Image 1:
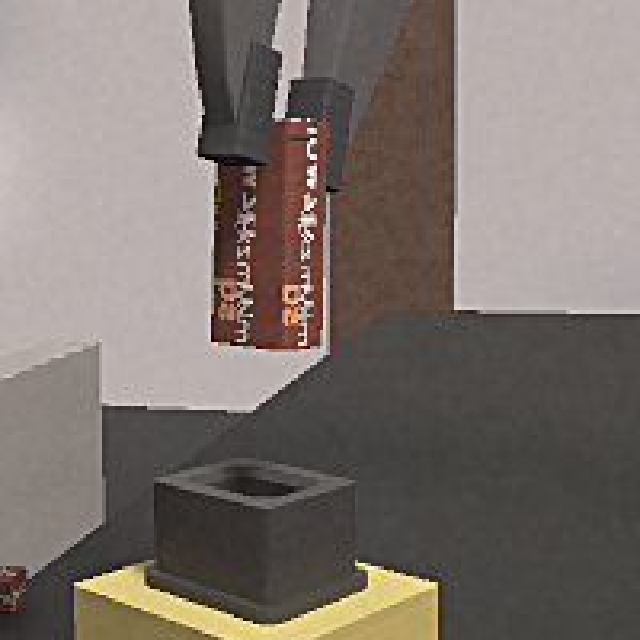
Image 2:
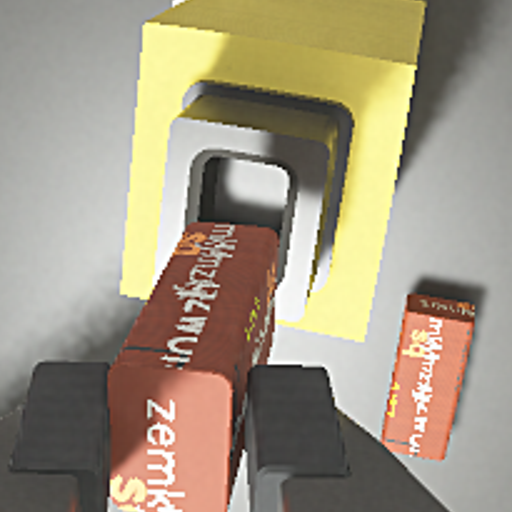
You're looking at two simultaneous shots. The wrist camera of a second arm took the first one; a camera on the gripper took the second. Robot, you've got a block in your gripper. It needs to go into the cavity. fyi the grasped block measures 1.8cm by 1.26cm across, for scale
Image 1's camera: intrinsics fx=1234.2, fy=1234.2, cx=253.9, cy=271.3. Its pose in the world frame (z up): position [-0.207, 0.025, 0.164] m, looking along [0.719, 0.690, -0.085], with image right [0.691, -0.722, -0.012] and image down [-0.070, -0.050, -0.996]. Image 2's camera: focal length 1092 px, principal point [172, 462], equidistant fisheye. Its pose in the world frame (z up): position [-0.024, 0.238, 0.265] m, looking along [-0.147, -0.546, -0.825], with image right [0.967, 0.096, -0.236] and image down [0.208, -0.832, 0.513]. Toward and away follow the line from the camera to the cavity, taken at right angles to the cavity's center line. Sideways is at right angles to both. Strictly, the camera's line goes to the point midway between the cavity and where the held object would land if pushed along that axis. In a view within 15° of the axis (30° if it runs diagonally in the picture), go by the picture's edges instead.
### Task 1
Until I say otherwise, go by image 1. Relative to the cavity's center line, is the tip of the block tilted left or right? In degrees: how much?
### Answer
left, 2°

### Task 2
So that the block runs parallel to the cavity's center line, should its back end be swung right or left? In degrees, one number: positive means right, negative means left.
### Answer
-2

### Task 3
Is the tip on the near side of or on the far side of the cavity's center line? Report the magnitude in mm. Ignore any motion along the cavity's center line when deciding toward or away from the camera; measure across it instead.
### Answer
far side, 2.5 mm

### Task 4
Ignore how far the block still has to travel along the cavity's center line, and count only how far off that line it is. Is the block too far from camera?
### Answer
Yes

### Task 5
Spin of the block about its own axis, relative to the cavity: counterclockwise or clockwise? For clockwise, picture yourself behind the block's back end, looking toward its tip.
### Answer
counterclockwise

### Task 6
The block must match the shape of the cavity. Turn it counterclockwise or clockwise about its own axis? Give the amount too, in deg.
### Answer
clockwise, 5°

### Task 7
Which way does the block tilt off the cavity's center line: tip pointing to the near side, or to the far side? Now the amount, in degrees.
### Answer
near side, 1°

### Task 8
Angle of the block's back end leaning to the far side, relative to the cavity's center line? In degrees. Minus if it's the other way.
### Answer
+1
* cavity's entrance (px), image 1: [254, 480]
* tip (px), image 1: [266, 344]
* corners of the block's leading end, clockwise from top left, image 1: [207, 341], [249, 336], [325, 346], [284, 351]
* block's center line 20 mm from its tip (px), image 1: [269, 235]
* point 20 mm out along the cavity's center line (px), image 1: [252, 373]
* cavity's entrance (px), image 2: [238, 221]
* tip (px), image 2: [229, 286]
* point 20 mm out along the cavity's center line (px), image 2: [211, 267]
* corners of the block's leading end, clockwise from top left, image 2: [184, 219], [280, 228], [273, 350], [182, 341]
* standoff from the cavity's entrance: 25.0 mm
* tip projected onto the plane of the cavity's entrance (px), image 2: [260, 226]
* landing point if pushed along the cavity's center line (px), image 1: [267, 477]

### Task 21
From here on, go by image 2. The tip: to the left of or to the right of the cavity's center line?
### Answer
right

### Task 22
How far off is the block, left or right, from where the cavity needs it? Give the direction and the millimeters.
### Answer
3.4 mm right
